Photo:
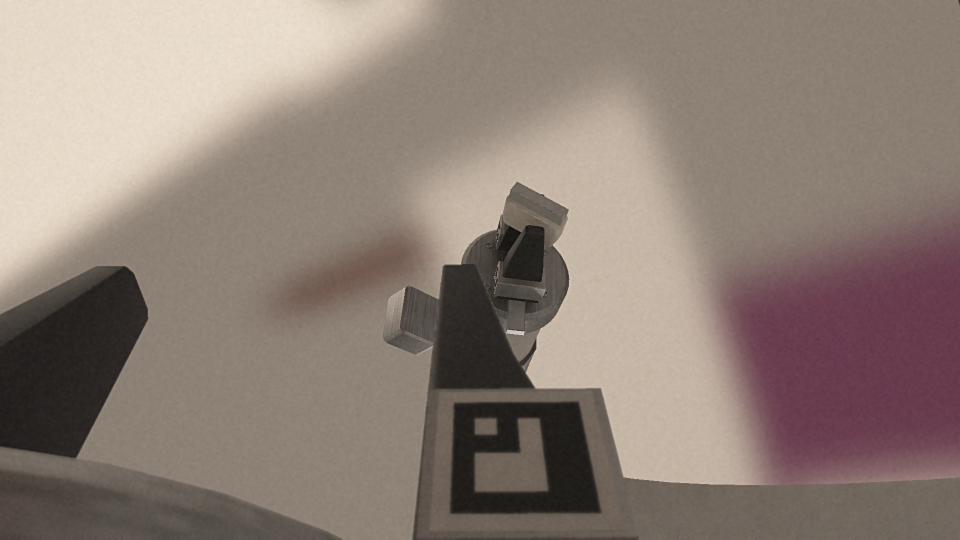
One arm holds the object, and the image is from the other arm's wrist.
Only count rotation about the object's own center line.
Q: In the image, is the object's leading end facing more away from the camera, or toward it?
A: Toward

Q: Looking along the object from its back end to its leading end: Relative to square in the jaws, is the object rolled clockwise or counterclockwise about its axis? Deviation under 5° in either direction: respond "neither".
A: Counterclockwise

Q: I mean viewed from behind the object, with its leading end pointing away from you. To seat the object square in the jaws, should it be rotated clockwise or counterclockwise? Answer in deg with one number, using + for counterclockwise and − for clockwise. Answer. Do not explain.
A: -28.7
